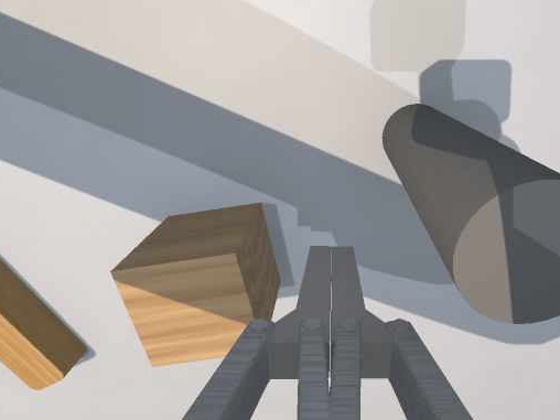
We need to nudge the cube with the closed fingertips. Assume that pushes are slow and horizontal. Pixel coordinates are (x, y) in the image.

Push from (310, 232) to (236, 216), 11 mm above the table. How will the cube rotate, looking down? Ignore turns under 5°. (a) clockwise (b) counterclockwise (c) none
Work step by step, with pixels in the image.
In the image, it goes mostly left.
The center of mass is at (211, 277). Projected to the push's height, it's at (220, 260).
The push's line passes above the center of mass.
Pushing left, above the center of mass, turns it counterclockwise.
Answer: b
